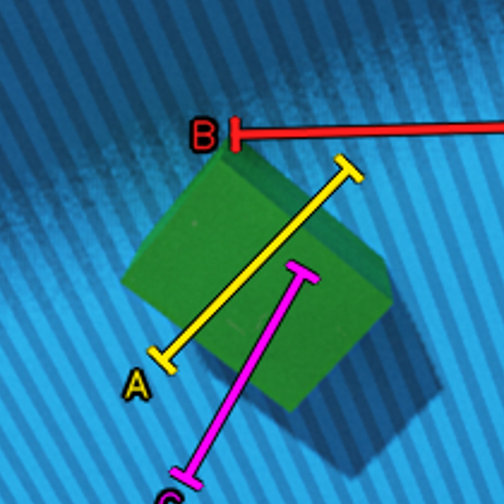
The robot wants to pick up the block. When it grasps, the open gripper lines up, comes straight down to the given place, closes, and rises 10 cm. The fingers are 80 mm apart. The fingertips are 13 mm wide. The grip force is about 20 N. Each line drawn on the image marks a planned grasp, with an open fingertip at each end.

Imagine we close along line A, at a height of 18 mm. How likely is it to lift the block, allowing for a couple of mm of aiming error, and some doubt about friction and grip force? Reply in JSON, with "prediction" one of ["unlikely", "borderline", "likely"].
{"prediction": "likely"}
